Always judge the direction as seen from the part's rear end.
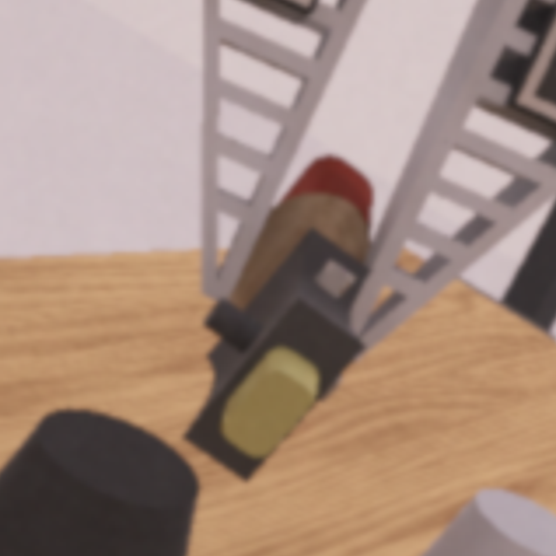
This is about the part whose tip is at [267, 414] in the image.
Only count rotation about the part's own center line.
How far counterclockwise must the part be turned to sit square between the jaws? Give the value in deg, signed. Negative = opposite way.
-12.7
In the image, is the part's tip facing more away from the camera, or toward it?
toward
